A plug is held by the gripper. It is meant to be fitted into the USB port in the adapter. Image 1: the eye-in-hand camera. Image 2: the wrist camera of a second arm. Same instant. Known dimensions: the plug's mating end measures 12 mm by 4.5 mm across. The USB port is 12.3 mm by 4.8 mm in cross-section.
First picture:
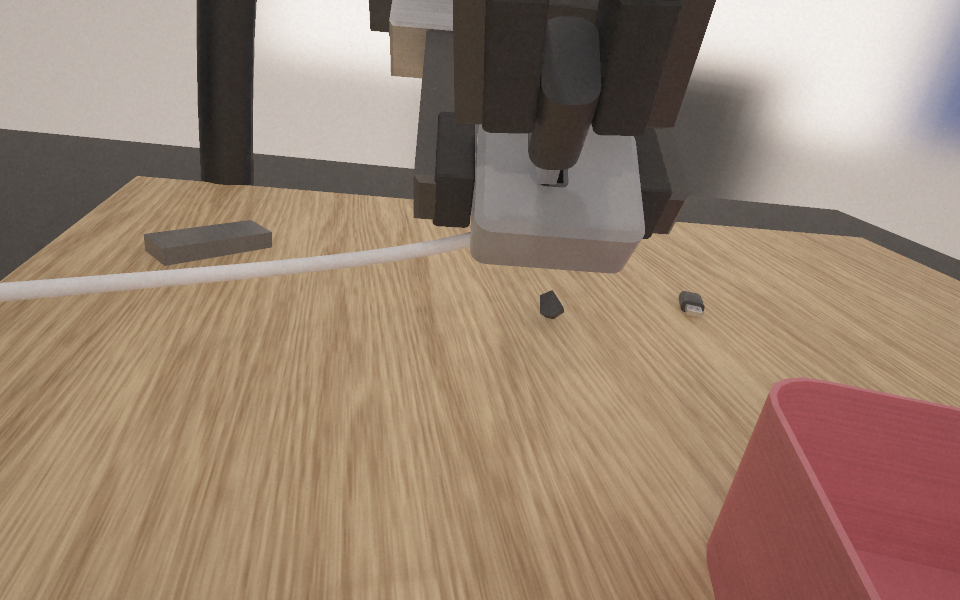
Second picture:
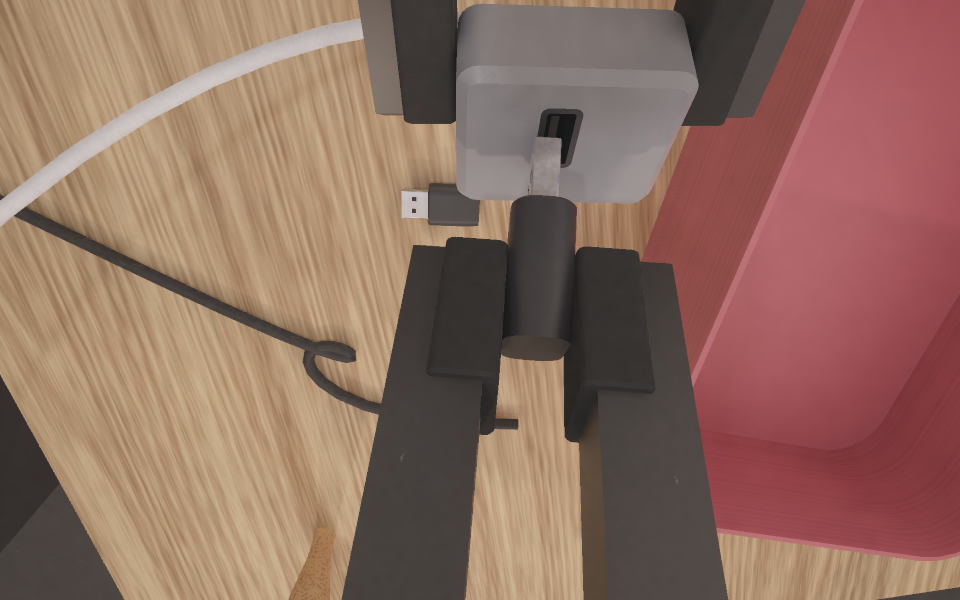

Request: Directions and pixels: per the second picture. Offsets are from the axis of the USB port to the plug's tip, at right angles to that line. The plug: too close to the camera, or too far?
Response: Too far

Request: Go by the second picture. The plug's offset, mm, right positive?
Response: -2 mm

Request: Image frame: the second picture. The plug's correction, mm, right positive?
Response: 2 mm

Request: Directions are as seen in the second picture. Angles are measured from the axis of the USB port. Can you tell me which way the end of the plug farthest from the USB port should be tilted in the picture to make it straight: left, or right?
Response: Right

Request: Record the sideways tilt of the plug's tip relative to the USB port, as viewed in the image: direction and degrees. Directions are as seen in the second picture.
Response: Right, 5.8°

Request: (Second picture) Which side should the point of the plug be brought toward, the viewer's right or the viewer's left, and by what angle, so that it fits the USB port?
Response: The viewer's left, 5.8°

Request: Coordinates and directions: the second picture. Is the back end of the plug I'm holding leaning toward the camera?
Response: No.

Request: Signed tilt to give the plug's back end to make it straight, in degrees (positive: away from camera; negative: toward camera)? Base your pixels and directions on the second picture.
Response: -9.5°

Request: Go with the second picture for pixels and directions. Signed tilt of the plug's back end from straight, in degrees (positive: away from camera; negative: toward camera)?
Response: +9.5°
